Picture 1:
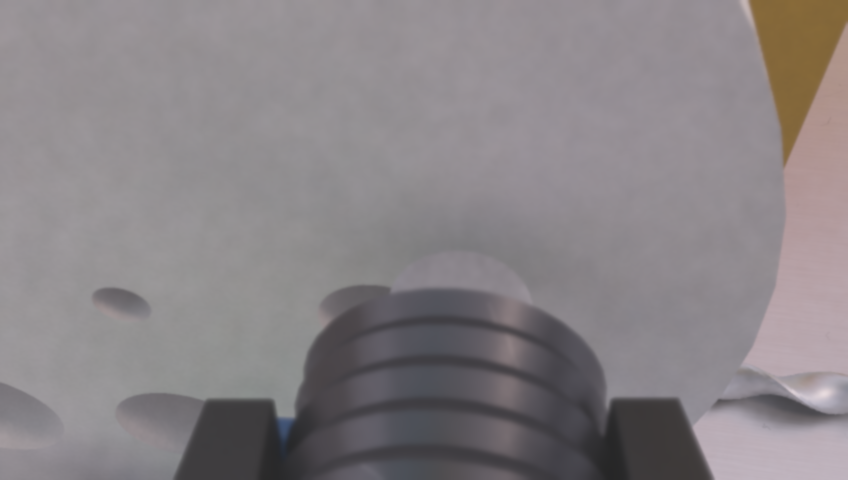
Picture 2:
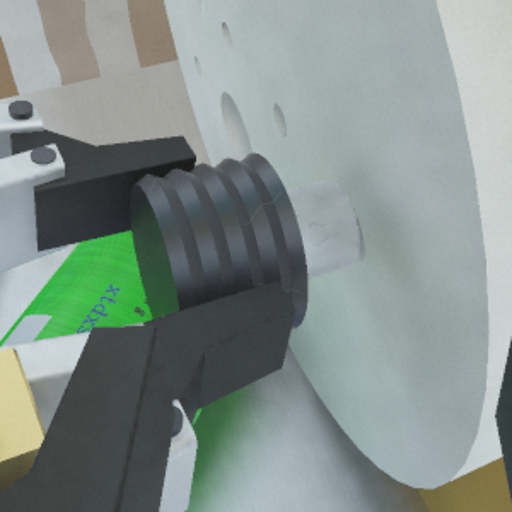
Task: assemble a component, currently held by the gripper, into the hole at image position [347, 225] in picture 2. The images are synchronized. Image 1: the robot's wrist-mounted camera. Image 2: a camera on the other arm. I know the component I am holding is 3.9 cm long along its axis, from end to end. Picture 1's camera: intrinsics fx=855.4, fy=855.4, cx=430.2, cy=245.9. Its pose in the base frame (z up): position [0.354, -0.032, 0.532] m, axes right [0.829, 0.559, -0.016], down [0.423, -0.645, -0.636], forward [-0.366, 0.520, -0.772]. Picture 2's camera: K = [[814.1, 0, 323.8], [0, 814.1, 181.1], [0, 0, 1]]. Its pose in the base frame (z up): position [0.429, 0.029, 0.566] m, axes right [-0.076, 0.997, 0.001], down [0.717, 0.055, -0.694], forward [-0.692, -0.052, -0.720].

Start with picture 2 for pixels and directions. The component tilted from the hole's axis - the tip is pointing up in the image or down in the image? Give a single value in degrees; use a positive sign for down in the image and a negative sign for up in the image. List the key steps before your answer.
Tip at (339, 223)
30 mm back along its center line: (198, 259)
If it were straight, that would be at (198, 272)
The difference has a component of 12.9 px up in the image
At about 5.24 px/mm, that's 12.9 / 5.24 = 2.5 mm
Its tail end leans asin(2.5 / 30) = 5° that way, so its tip points down in the image
Answer: 5
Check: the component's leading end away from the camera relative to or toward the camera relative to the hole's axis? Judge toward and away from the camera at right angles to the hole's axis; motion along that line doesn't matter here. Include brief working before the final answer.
Picture 2: tip at (339, 223), hole at (347, 225)
Picture 1: tip at (460, 300), hole at (377, 321)
Let g be the gap along the axis, d the offset away from picture 2's camera, and s the offset downward in picture 2
s ≈ -1.0 mm
In picture 2 it looks 1.3 mm out along the axis: 0.95 g + 0.3 d = 1.3
In picture 1 it looks 10.3 mm across the axis (right is positive): -0.49 d + 0.87 s = 10.3
Solving: g = 8.6 mm, d = -22.8 mm
Answer: toward
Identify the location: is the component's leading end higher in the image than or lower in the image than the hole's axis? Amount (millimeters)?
higher, 1.0 mm
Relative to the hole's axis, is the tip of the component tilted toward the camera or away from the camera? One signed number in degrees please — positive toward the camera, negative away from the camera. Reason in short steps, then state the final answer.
If it were straight, the component would be seen about 73° from end-on
It's seen about 67° from end-on
Its tail end leans 73 - 67 = 6° toward the camera, so its tip points away from the camera
Answer: -6
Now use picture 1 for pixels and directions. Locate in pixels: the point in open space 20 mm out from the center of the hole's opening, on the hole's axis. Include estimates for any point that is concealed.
(359, 439)
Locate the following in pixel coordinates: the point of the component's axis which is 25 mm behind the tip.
(447, 465)
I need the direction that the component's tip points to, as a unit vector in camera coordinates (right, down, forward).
[0.08, -0.67, 0.73]
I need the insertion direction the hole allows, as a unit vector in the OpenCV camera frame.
[0.09, -0.77, 0.63]
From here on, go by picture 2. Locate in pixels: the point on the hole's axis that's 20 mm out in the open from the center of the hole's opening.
(267, 253)
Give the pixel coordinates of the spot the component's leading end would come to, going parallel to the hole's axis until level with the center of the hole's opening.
(376, 210)
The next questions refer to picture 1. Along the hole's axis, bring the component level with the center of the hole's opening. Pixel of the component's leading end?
(464, 249)
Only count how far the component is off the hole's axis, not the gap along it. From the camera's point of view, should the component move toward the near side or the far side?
Toward the far side.
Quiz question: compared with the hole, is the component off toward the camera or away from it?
Toward it
